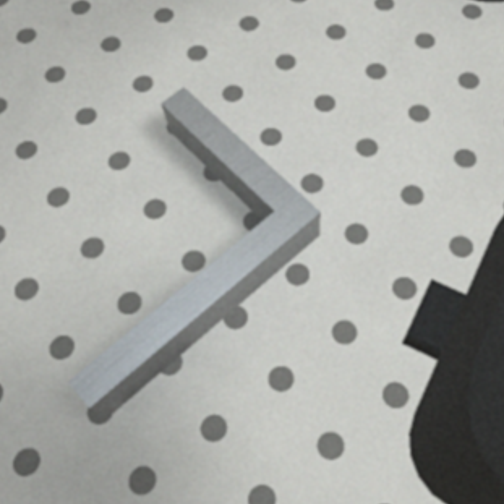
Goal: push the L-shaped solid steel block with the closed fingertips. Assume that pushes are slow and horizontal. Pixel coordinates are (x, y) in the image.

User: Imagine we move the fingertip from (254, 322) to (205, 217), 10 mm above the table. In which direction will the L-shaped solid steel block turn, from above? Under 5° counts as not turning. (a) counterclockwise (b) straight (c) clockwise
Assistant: b
